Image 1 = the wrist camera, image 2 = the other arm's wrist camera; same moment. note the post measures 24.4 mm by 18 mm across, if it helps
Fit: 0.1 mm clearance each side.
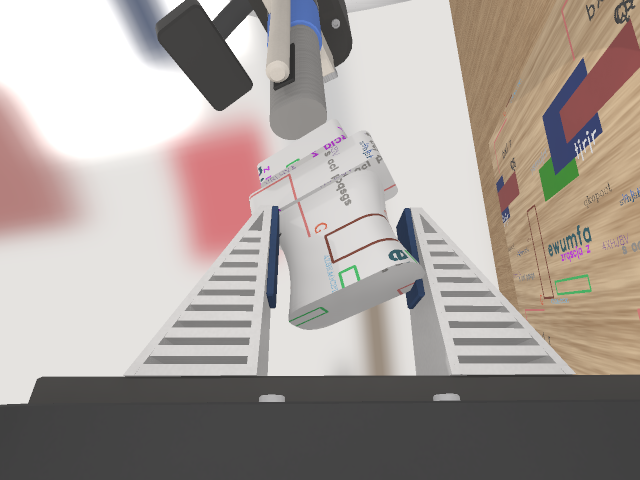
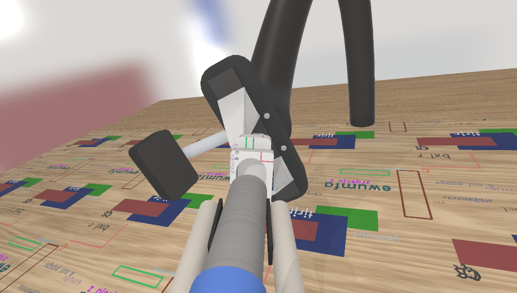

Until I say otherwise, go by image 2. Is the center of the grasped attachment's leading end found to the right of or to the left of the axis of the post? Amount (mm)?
0.4 mm left
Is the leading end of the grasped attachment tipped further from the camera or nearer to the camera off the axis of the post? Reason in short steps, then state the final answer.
Leading end at (251,178)
50 mm back along its center line: (256,158)
If it were straight, that would be at (256,147)
The difference has a component of 10.8 px further from the camera
At about 1.17 px/mm, that's 10.8 / 1.17 = 9.2 mm
Its tail end leans asin(9.2 / 50) = 11° that way, so its leading end points nearer to the camera
Answer: nearer
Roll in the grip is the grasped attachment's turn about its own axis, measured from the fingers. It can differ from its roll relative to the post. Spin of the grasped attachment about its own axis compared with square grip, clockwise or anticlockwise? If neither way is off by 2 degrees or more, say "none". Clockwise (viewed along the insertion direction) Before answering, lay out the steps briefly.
Across its leading end, its midline runs from (229,176) to (272,179)
Square in the fingers, that would run from (232,187) to (270,168)
So it's rolled about 30° anticlockwise
Answer: anticlockwise
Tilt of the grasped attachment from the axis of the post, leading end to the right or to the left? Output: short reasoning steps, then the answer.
Leading end at (251,178)
50 mm back along its center line: (256,158)
If it were straight, that would be at (256,147)
The difference has a component of 1.9 px to the right
At about 1.27 px/mm, that's 1.9 / 1.27 = 1.5 mm
Its tail end leans asin(1.5 / 50) = 2° that way, so its leading end points to the left
Answer: left
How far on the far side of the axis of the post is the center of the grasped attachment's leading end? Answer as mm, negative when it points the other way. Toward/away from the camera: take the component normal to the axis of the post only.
+5.2
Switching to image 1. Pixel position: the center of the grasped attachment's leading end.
(311,164)
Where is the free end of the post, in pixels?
(298,120)
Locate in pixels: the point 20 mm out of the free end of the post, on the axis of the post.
(300,155)
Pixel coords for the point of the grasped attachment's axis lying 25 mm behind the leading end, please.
(328,215)
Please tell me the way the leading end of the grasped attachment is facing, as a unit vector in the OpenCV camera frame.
[-0.23, -0.78, 0.58]
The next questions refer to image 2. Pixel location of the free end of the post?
(248,196)
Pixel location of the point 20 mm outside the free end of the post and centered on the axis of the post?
(252,177)
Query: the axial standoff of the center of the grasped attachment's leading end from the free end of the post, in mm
28.0
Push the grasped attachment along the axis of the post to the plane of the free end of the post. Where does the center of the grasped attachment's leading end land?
(245,205)
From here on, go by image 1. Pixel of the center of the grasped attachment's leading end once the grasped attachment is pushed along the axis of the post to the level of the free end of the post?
(307,113)
